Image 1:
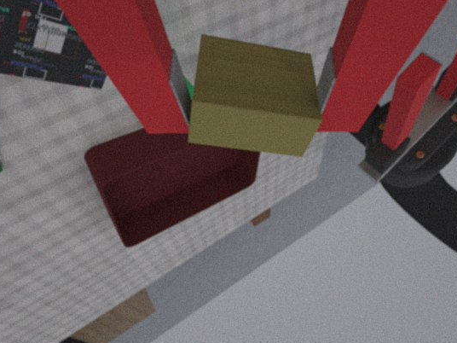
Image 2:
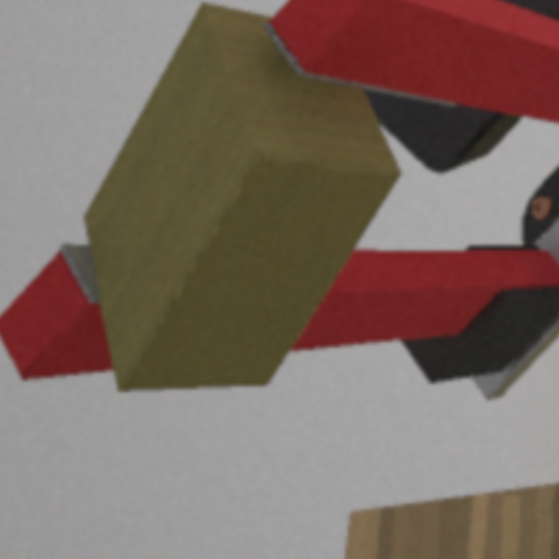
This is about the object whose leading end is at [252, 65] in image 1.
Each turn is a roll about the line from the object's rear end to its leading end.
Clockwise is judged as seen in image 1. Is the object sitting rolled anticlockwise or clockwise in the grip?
Clockwise

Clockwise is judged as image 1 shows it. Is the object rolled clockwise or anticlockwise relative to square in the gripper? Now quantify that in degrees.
Clockwise, 12.5°

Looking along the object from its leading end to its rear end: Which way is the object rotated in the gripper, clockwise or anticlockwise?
Anticlockwise

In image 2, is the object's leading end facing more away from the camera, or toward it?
Toward
